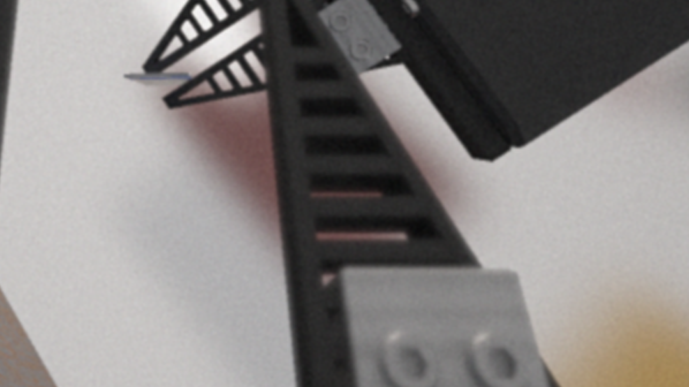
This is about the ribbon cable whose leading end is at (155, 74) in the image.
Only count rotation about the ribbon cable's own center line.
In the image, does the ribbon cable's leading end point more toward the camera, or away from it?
toward

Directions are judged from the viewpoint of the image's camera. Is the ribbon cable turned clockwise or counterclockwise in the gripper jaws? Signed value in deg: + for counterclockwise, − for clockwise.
-32

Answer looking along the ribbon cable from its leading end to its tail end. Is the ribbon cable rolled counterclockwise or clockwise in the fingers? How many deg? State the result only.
32 deg clockwise
